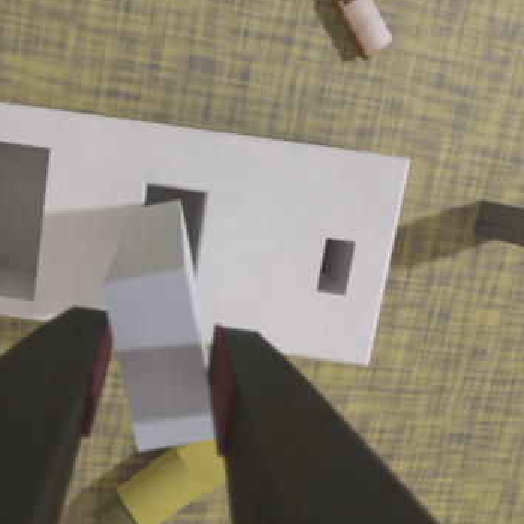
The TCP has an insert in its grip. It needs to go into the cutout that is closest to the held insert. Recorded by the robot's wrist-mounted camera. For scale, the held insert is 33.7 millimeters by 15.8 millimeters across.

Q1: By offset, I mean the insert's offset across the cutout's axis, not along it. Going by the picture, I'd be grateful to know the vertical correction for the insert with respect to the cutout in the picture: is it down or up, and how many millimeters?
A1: Up, 3 mm
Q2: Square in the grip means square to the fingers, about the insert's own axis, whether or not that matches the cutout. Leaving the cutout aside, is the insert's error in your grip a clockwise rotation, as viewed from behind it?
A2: No
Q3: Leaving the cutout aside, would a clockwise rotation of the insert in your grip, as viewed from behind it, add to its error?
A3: No
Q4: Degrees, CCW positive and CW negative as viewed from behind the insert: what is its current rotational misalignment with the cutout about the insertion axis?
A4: 19°
